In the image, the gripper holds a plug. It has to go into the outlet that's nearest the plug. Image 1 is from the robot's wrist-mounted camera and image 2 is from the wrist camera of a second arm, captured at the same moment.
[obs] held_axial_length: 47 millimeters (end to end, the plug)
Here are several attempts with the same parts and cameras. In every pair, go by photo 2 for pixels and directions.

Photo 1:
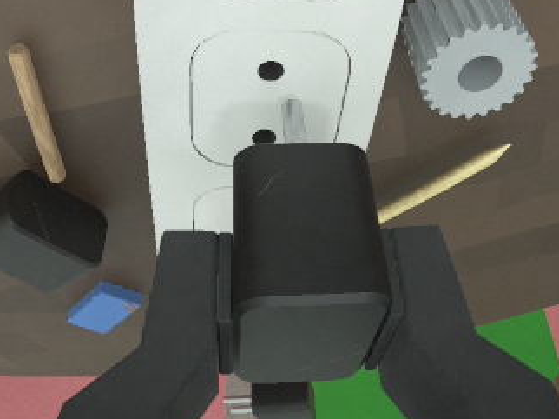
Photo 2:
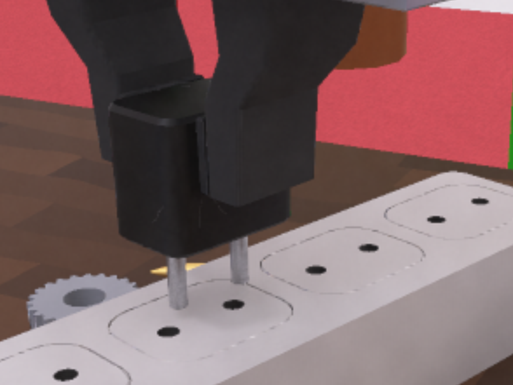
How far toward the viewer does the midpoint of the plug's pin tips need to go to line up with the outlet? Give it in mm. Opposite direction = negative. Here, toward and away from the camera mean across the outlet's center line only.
7.9
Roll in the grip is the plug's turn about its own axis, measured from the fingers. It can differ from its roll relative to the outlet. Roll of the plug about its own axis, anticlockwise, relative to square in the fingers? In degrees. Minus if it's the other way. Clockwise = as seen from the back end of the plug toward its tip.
0
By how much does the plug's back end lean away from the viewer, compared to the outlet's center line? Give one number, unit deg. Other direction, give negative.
1
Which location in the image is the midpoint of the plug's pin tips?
[210, 294]
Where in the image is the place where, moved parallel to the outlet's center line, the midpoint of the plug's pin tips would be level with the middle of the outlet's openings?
[210, 302]

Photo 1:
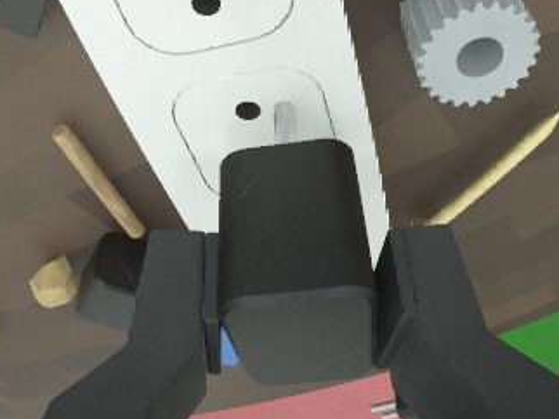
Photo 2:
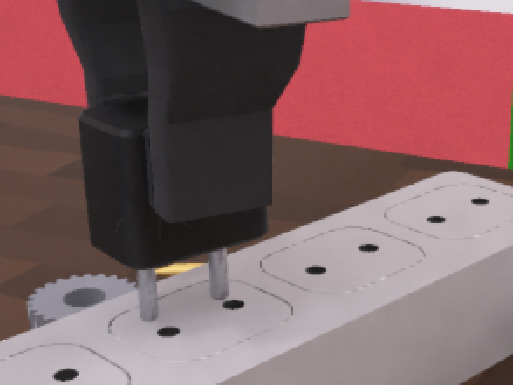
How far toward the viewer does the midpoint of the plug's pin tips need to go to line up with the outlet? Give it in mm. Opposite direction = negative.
5.1
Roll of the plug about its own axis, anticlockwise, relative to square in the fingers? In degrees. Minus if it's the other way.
10
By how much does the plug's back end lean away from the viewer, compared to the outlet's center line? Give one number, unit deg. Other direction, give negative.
2
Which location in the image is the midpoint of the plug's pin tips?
[185, 307]
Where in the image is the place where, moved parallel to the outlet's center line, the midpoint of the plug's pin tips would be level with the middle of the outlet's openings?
[185, 309]

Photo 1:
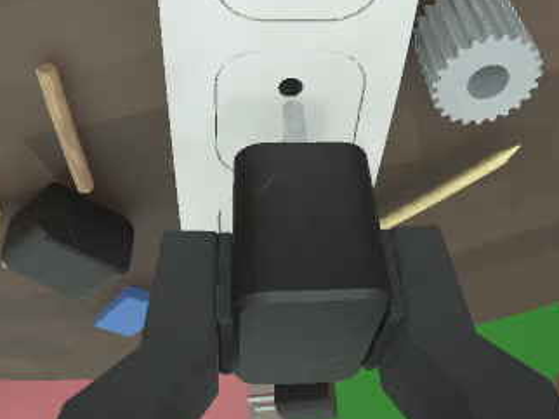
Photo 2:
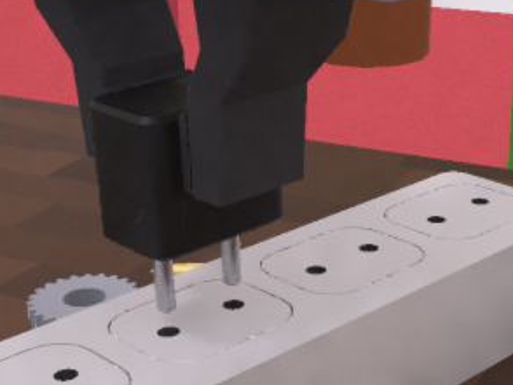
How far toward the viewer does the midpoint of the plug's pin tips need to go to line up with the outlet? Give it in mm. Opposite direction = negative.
0.0
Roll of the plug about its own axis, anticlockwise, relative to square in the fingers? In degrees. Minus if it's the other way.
0
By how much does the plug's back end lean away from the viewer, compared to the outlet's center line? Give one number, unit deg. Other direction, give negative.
0
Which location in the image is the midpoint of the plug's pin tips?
[200, 295]
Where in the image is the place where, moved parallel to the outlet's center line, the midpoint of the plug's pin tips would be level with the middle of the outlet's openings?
[201, 317]

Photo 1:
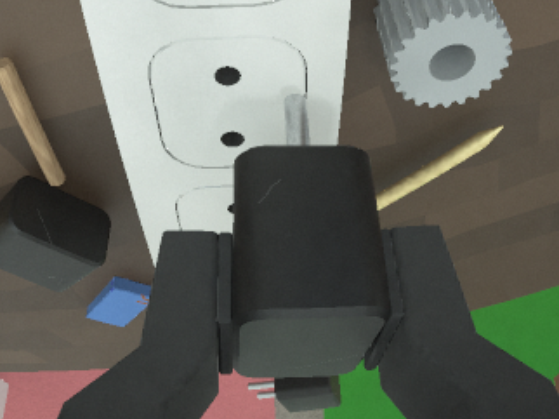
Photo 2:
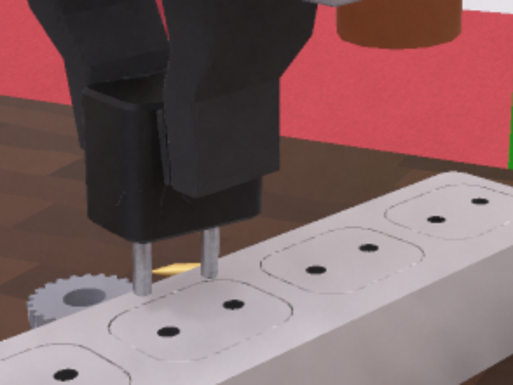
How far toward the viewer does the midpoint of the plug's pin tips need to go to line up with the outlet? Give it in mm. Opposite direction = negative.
11.7
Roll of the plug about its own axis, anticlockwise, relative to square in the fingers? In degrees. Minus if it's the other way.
0
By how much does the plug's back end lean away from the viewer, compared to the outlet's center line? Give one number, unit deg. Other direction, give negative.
2
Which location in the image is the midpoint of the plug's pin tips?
[176, 284]
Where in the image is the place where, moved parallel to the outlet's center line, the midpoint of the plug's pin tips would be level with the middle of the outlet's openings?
[177, 297]

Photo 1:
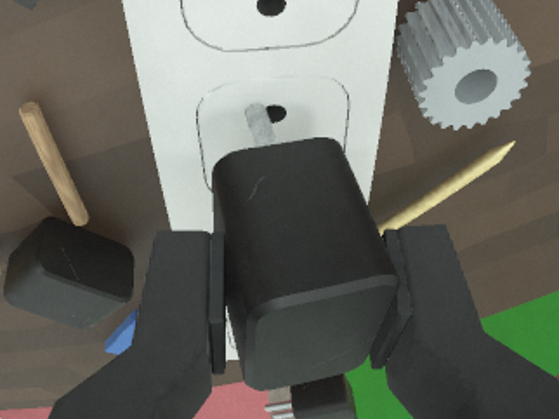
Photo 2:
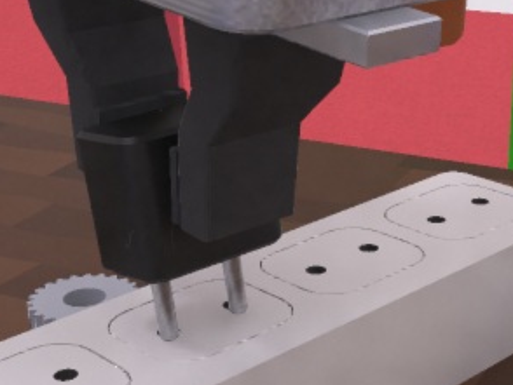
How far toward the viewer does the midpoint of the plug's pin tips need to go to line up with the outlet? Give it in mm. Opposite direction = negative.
-5.0
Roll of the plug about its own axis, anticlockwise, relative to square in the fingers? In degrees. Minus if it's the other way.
0
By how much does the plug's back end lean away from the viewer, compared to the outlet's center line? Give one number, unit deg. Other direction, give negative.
7
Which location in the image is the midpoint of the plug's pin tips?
[205, 324]
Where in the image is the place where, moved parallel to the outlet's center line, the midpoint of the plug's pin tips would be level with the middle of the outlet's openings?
[205, 327]

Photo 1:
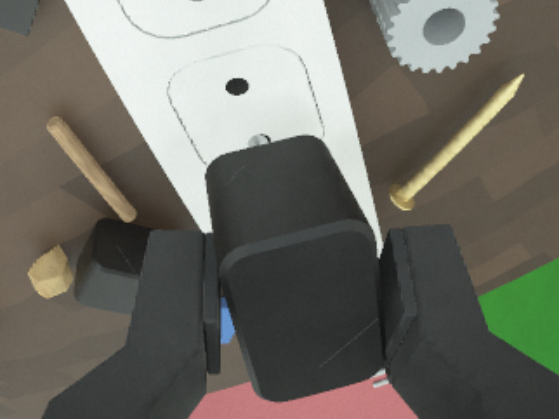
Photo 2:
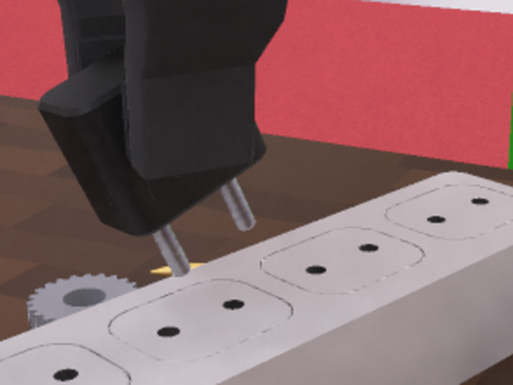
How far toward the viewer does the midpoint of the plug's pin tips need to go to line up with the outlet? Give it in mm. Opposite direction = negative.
4.3
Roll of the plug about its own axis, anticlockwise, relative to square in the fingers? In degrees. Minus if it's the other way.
12
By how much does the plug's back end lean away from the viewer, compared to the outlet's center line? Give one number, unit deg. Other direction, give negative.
-4
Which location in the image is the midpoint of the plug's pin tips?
[215, 249]
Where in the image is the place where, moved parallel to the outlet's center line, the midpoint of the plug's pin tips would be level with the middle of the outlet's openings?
[219, 308]
